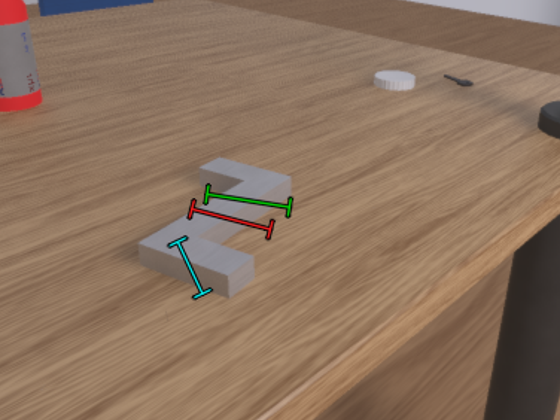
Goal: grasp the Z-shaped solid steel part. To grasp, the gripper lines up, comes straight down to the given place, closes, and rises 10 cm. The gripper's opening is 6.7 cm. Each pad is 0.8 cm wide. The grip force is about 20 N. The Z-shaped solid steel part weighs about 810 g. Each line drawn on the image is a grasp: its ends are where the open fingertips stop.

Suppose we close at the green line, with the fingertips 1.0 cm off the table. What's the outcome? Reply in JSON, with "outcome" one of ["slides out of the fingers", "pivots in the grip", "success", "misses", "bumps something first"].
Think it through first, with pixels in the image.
Open fingertips: (207, 194) and (289, 207)
Way in: clear.
The fingers overlap it by 0.7 cm from their tips.
Width at the pads: 2.9 cm
Once gripped, the pads press on it about 15° from head-on.
Weight: about 810 g
Center of mass: (223, 216), 2.8 cm horizontally from the middle of where it's gripped
That's more twist than the pads can resist.
Answer: {"outcome": "pivots in the grip"}
